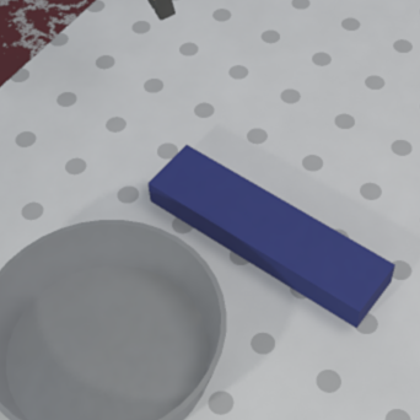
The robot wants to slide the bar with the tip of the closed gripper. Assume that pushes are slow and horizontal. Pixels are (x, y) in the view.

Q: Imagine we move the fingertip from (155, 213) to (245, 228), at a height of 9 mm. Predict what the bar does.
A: It slides, and turns clockwise by about 15° (seen from above).
